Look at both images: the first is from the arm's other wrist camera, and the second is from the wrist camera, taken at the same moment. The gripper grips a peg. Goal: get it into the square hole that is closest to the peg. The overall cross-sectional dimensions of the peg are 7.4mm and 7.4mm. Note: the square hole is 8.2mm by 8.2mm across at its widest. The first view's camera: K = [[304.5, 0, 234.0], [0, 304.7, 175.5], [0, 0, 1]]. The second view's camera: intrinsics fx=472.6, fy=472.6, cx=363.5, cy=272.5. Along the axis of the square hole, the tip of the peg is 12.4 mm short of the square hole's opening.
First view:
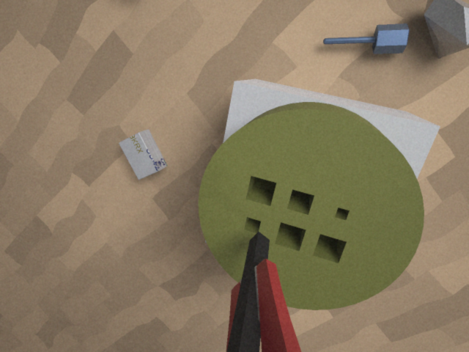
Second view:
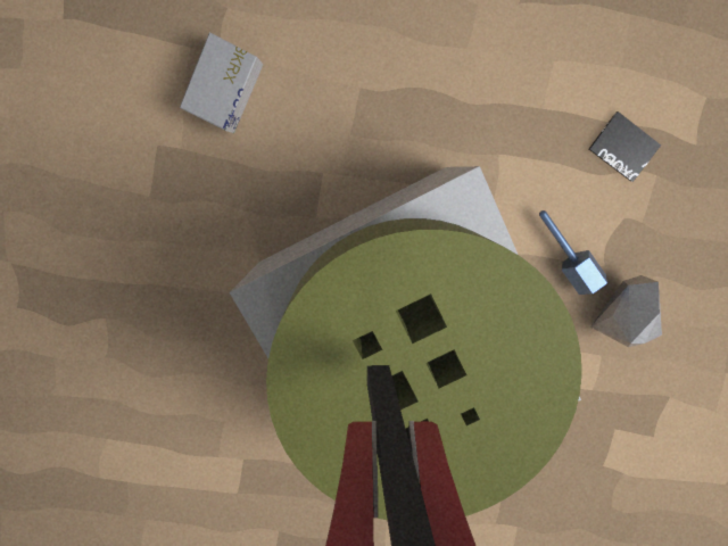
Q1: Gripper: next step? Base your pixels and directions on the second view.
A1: Tilt the peg's tail end 5 degrees toward the camera, pivoting on its tip. Turn it 27 degrees counterclockwise, as seen from its tail end. Move the peg 2.4 mm left and 6.0 mm toward the camera. Then push it straight in.
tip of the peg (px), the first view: (259, 239)
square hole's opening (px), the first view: (252, 225)
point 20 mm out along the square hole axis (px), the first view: (244, 243)
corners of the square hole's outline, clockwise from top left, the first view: (246, 217), (261, 221), (257, 233), (244, 229)
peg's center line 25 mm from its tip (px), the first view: (255, 269)
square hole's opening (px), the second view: (367, 345)
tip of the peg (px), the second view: (377, 374)
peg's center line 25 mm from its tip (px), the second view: (386, 418)
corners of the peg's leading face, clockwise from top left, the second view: (367, 365), (389, 364), (388, 383), (366, 384)
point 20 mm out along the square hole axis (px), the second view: (369, 368)
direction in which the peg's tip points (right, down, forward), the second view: [-0.07, -0.30, 0.95]
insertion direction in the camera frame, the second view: [-0.03, -0.21, 0.98]
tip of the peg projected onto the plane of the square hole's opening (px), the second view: (375, 359)
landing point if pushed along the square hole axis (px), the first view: (263, 228)
